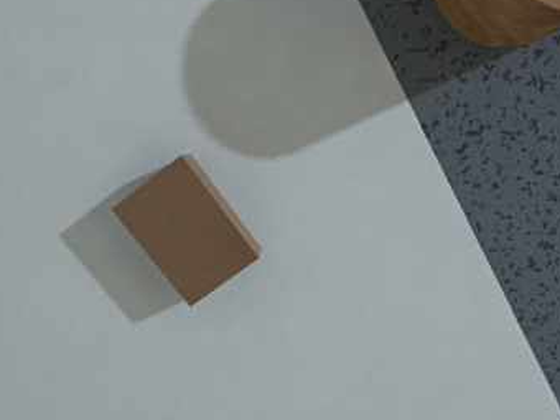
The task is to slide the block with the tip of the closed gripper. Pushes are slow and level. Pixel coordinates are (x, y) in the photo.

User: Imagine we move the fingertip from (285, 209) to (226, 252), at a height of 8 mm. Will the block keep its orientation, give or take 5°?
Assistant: No.
